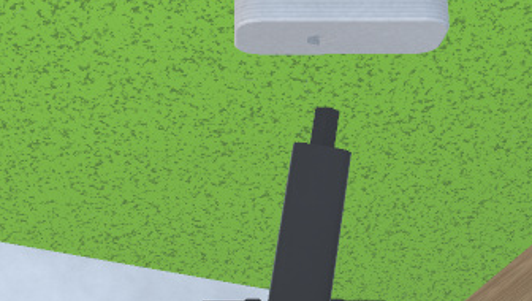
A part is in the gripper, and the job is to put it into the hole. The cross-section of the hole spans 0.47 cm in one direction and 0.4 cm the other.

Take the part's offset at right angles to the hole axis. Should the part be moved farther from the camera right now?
Yes

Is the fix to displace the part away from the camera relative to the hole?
Yes

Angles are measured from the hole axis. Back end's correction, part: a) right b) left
a

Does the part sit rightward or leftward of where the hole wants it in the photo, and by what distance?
Rightward, 0.6 mm

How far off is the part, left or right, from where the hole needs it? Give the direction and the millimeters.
0.6 mm right

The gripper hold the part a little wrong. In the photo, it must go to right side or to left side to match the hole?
Left side
